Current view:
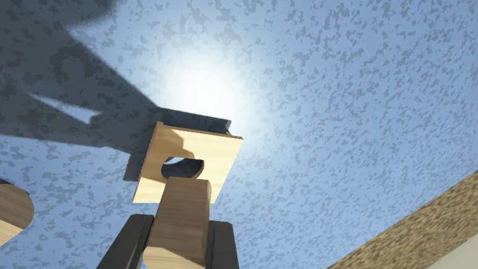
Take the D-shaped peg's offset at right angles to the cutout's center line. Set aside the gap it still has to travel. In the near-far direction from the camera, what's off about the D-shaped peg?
It's too far from the camera.

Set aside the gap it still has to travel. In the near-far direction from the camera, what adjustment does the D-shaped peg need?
Move it nearer the camera.

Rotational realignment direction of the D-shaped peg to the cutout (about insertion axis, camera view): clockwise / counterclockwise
clockwise

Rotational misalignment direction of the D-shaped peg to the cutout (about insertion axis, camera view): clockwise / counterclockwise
counterclockwise

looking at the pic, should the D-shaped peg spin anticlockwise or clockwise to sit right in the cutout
clockwise

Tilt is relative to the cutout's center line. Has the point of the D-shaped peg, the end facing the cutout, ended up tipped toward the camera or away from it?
Away from it

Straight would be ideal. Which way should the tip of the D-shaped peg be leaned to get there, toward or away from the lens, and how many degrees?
Toward the lens, 7°

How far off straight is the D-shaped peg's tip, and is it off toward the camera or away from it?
7°, away from the camera

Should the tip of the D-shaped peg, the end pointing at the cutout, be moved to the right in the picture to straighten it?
No

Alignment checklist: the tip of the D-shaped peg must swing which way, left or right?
left

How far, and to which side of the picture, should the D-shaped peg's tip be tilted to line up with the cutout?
21° to the left
